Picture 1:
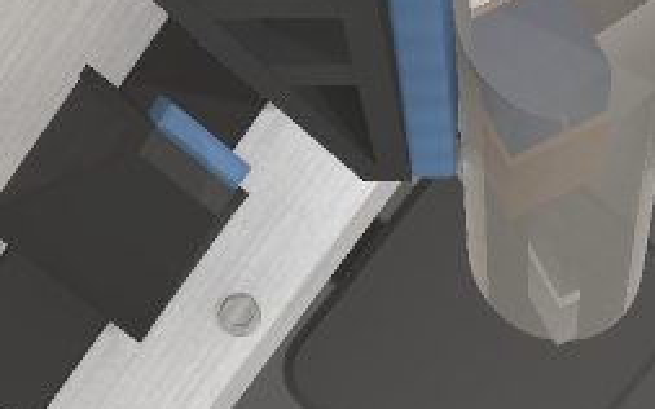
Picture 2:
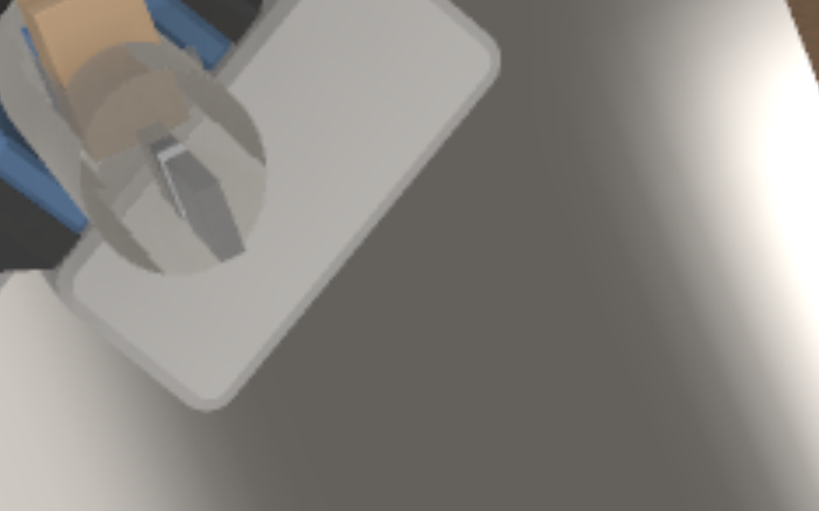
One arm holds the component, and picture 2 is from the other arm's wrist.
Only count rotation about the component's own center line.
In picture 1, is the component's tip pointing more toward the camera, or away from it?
Away
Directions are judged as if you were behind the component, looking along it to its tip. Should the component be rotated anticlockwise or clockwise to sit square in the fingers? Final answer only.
Clockwise
